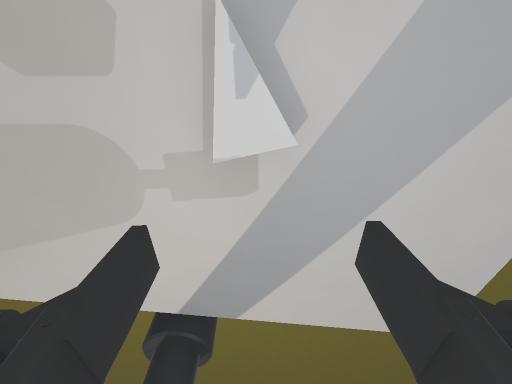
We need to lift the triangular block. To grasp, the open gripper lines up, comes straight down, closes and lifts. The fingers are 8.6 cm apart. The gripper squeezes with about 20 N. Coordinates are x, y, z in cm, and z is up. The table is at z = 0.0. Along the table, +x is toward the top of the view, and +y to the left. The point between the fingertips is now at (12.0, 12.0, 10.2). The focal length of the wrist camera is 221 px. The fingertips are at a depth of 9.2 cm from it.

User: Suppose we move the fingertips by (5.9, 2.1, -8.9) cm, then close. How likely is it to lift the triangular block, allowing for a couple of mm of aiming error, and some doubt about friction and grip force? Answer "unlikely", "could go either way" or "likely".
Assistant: likely
